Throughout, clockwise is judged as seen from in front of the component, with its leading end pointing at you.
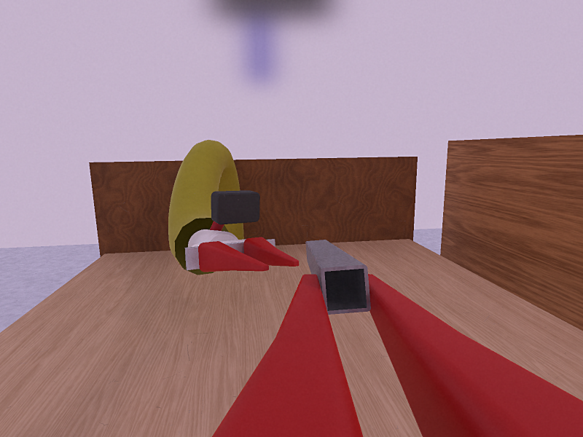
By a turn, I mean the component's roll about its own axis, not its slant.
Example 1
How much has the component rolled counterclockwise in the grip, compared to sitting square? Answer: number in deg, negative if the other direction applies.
-4
